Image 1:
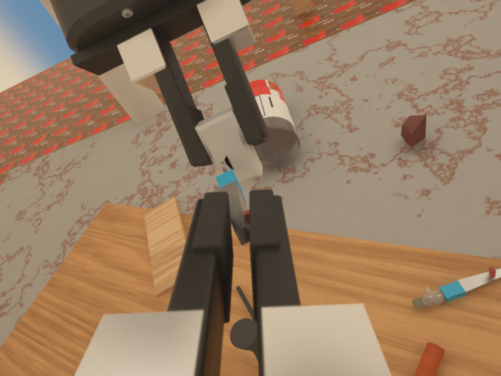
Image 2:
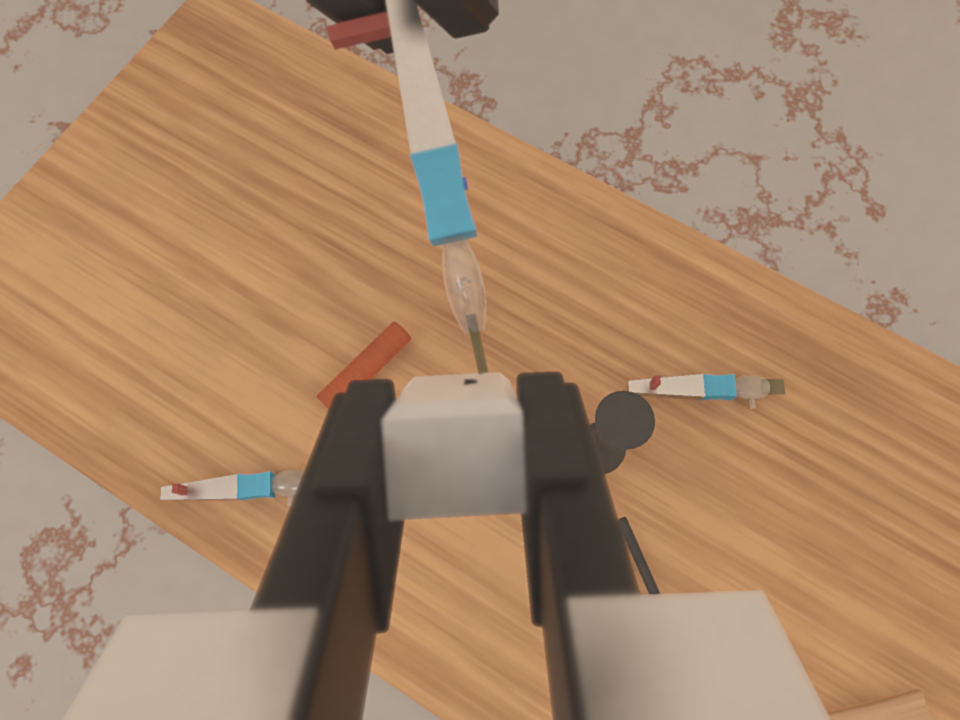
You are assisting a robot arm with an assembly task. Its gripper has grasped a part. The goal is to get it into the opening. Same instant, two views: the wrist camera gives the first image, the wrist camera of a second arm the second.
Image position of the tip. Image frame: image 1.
(224, 167)

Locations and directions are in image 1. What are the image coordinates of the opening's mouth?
(228, 163)

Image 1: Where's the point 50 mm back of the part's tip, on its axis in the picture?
(236, 210)

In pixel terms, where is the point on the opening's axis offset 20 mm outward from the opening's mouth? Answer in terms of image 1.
(224, 178)

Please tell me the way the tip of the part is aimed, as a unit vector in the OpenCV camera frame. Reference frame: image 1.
[-0.15, -0.35, 0.93]

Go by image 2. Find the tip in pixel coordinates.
(483, 372)

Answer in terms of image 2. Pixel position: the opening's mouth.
(470, 381)

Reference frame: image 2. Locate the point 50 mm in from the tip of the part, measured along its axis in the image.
(417, 76)

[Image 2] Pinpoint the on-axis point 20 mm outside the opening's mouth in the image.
(464, 261)

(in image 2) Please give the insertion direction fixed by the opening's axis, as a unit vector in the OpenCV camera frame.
[0.05, 0.99, 0.10]

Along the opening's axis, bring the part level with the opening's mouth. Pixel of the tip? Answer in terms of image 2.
(484, 380)

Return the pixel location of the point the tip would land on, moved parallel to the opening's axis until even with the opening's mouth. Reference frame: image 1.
(224, 166)

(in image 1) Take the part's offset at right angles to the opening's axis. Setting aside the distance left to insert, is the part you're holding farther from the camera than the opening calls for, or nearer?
Farther

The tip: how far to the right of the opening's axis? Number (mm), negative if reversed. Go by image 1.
-1.4

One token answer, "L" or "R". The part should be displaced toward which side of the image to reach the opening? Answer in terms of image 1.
R

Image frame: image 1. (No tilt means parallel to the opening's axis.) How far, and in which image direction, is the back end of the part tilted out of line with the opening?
9° to the right

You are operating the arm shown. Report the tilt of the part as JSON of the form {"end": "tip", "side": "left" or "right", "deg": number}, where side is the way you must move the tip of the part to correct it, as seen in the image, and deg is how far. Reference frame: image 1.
{"end": "tip", "side": "right", "deg": 9}

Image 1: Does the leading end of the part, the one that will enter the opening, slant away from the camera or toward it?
away

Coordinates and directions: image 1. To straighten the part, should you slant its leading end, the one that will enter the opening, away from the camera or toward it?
toward

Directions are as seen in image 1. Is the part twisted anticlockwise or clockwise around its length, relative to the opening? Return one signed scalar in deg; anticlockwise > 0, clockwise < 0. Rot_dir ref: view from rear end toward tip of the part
-1
